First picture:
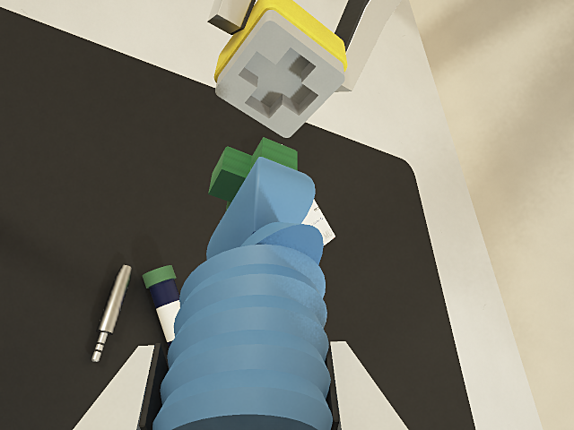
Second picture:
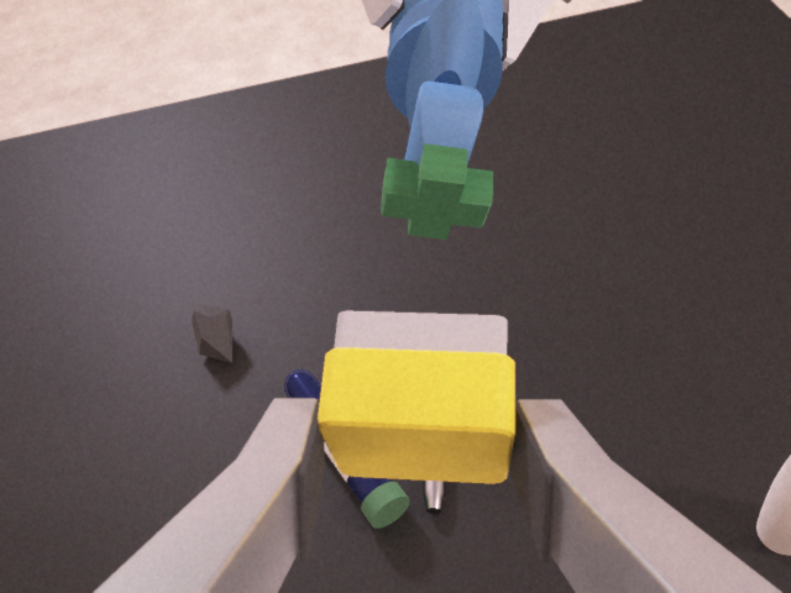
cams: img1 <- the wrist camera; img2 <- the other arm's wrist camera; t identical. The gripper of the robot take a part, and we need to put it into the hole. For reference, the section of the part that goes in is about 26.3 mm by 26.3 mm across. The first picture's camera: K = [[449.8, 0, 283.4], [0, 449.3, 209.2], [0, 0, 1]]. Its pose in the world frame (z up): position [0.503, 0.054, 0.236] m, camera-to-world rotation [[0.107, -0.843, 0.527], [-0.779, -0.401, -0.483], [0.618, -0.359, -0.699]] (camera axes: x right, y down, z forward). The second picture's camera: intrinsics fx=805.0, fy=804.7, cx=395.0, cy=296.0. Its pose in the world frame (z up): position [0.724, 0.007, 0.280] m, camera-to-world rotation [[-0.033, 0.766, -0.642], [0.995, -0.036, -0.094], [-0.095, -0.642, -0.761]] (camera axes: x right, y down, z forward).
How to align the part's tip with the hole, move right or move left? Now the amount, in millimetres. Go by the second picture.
Left, 1 mm
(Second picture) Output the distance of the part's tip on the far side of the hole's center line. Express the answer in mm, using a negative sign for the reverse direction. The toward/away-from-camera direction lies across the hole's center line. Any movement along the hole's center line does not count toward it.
+7
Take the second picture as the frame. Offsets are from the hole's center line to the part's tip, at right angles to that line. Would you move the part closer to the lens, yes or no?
Yes
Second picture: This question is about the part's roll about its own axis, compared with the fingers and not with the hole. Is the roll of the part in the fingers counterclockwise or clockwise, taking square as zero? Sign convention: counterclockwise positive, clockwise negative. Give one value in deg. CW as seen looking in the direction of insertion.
-26
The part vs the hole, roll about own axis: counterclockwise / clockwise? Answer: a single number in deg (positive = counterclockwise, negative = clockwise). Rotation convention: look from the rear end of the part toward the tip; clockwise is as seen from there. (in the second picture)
+11
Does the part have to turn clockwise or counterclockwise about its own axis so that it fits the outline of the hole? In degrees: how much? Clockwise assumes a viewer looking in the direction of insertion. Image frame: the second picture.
Clockwise, 11°
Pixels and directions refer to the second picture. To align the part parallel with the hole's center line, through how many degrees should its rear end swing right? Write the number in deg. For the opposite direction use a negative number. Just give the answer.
0
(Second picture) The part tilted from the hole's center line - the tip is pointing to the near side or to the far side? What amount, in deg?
0°
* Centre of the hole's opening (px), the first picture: (279, 85)
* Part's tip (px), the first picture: (260, 173)
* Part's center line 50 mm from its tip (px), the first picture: (248, 325)
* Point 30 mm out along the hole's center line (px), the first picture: (276, 138)
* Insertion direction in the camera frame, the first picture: [0.02, -0.72, 0.69]
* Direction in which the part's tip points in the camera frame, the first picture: [0.02, -0.72, 0.69]
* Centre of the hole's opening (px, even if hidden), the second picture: (424, 348)
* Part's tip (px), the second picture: (435, 211)
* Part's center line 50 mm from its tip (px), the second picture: (444, 58)
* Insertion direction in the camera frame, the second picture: [-0.07, 0.89, -0.46]
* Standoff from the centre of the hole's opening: 40 mm
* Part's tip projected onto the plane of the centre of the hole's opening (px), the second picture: (426, 361)
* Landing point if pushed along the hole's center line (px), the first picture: (267, 99)
